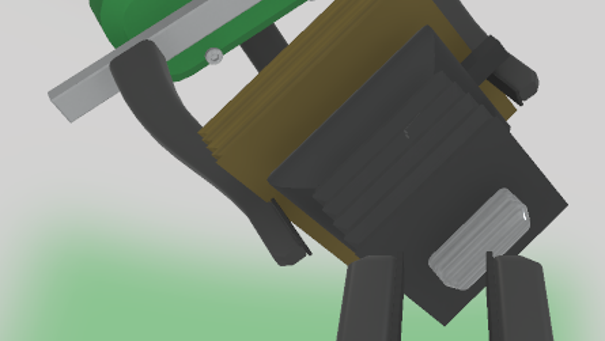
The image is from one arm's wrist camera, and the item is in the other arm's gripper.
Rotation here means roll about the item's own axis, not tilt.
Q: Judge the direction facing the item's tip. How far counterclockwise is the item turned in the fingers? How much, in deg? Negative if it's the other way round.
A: 12
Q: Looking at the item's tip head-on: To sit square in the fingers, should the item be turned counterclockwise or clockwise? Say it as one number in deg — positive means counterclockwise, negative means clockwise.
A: -12
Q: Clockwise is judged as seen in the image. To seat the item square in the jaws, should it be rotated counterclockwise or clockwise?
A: Clockwise
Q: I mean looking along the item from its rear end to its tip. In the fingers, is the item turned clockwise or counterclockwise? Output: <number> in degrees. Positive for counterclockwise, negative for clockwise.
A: -12
